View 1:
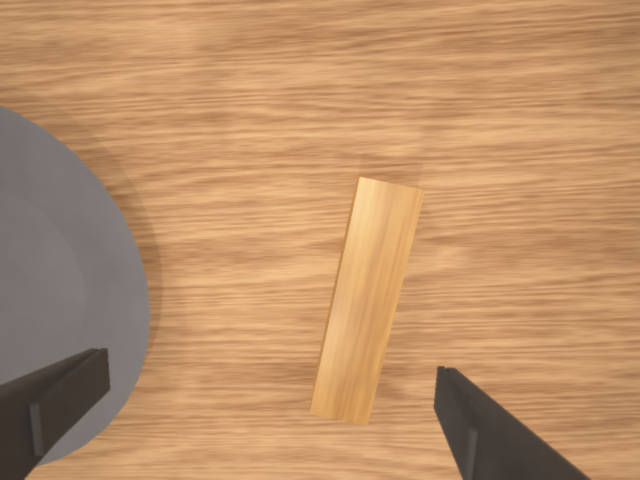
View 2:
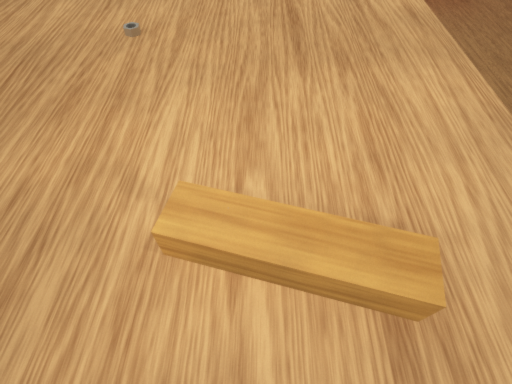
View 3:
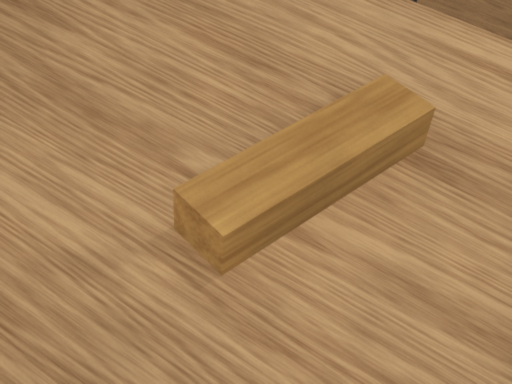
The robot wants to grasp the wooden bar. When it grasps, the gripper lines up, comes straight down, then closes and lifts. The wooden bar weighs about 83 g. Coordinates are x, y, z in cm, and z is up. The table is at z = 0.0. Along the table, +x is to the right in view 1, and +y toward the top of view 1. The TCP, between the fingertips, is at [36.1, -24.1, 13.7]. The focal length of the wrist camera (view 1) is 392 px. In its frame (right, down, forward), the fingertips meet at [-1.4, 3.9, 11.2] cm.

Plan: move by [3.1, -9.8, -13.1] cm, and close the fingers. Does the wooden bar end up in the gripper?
No
